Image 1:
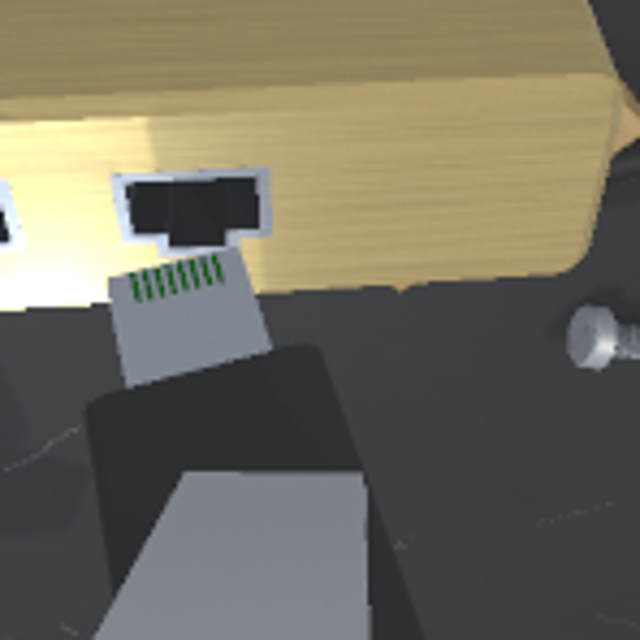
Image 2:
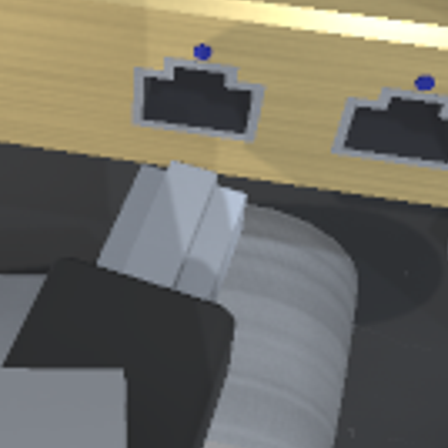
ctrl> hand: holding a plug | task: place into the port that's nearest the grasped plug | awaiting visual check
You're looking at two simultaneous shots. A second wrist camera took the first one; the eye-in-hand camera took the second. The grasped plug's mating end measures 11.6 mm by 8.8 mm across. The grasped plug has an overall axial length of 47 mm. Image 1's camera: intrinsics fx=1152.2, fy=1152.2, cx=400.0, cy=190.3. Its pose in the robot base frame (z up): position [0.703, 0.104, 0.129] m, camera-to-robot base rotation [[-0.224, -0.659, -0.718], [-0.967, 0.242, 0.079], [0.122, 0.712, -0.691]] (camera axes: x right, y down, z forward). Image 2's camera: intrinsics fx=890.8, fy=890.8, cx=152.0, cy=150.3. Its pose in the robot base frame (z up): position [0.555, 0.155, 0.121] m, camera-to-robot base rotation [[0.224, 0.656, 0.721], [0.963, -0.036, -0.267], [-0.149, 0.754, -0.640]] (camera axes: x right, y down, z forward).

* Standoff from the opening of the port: 1.14 cm

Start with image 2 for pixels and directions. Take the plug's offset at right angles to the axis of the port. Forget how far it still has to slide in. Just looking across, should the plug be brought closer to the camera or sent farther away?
closer

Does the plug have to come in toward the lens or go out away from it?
in
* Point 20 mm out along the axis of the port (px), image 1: [193, 378]

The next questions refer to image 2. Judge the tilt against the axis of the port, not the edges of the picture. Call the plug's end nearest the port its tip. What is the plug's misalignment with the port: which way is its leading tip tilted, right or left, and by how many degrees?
Right, 11 degrees
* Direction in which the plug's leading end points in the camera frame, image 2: [0.34, -0.75, 0.57]
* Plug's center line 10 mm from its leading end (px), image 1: [199, 371]
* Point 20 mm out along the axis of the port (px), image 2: [172, 248]
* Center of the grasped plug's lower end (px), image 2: [193, 195]
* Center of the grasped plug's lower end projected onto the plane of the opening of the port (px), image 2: [205, 118]
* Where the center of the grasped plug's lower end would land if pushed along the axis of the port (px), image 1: [179, 192]
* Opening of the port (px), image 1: [194, 206]
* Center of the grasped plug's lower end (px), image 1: [177, 285]
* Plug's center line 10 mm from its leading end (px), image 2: [162, 270]
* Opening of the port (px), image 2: [196, 105]
